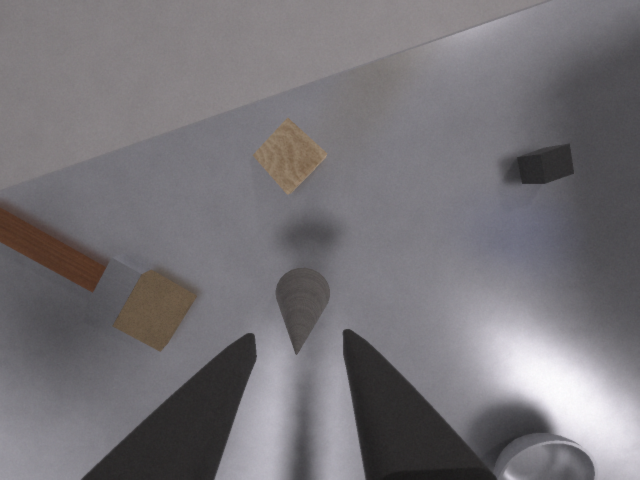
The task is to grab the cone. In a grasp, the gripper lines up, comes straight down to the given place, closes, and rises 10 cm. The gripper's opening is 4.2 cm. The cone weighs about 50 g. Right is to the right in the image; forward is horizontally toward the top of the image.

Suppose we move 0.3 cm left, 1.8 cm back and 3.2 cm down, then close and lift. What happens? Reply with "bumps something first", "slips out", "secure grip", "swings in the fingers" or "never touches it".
secure grip

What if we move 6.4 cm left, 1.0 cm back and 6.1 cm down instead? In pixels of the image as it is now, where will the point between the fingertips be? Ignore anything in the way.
[214, 307]

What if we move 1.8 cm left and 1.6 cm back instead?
[262, 373]

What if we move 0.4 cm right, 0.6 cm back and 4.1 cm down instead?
[309, 314]

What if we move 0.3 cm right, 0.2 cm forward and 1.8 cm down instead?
[306, 321]

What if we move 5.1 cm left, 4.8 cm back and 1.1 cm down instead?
[210, 409]

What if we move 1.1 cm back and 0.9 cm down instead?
[300, 352]

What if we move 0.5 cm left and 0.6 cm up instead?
[287, 352]

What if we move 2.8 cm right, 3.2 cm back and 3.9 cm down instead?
[346, 352]
